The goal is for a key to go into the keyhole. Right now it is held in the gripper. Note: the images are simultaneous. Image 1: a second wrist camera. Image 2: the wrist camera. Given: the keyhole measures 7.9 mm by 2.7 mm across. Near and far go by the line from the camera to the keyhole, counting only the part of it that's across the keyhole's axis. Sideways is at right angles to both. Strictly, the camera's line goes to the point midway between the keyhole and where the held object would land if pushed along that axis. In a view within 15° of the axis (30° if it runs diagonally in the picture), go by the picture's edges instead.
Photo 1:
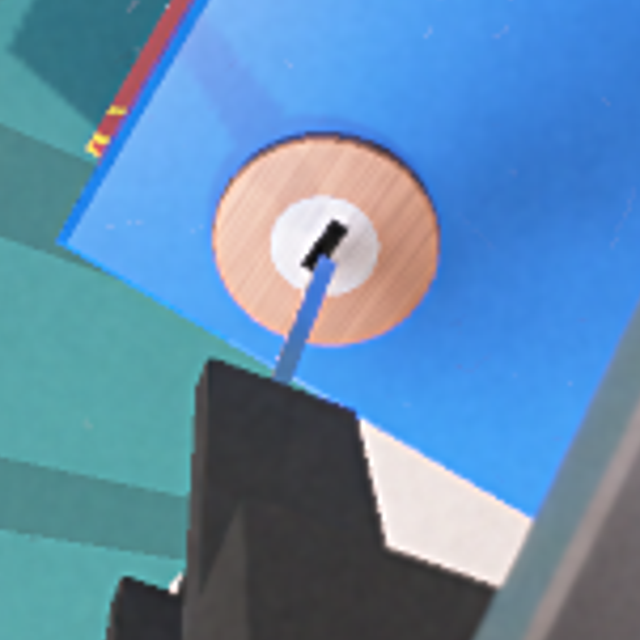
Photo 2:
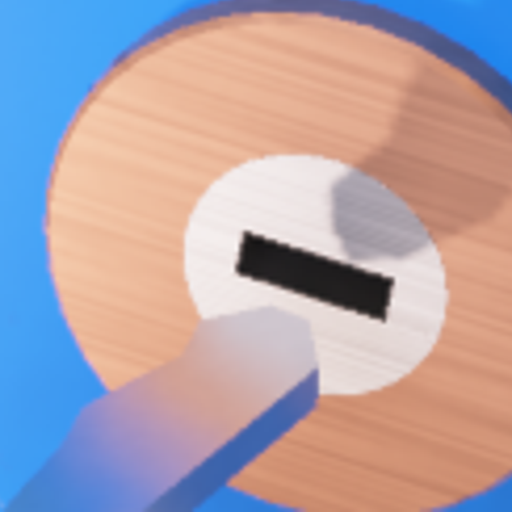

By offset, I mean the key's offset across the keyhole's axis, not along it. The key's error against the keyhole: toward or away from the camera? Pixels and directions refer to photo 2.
Away
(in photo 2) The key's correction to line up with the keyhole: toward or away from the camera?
Toward
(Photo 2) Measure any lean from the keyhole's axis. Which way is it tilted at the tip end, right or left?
right
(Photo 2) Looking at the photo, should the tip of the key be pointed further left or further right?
It should be pointed further left.
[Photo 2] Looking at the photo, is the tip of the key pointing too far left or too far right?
It's pointing too far right.
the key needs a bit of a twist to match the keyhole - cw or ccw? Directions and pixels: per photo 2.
cw
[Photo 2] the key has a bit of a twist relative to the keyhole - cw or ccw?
ccw
